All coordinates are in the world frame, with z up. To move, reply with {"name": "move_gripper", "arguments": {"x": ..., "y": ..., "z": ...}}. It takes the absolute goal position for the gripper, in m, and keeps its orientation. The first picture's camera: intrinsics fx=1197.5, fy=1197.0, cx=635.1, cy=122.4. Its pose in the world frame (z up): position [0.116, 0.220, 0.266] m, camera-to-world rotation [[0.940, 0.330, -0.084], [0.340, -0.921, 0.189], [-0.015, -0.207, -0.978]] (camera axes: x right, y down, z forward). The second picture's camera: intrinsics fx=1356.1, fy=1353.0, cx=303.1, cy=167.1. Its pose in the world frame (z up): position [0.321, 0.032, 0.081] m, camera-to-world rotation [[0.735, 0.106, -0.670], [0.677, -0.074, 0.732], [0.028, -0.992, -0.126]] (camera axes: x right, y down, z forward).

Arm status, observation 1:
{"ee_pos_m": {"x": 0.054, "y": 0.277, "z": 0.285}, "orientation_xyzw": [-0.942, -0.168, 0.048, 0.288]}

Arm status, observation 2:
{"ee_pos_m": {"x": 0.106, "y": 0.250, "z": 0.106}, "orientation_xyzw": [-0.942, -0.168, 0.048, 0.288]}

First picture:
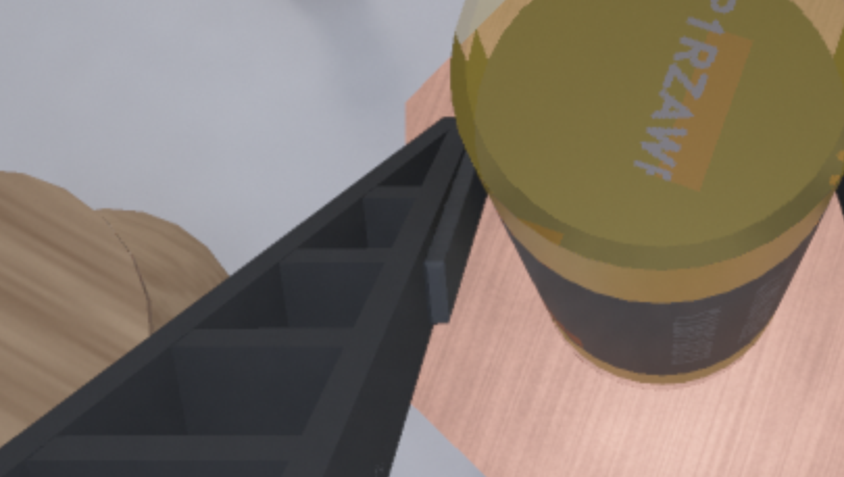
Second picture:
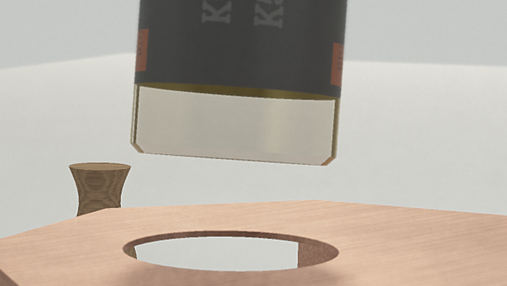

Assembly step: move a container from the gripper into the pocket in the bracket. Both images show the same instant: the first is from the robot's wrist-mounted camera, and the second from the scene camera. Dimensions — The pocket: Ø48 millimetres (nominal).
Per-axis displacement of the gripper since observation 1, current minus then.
{"x": 0.052, "y": -0.027, "z": -0.179}
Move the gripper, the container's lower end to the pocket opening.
{"name": "move_gripper", "arguments": {"x": 0.106, "y": 0.250, "z": 0.086}}
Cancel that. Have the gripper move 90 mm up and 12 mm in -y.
{"name": "move_gripper", "arguments": {"x": 0.106, "y": 0.238, "z": 0.196}}
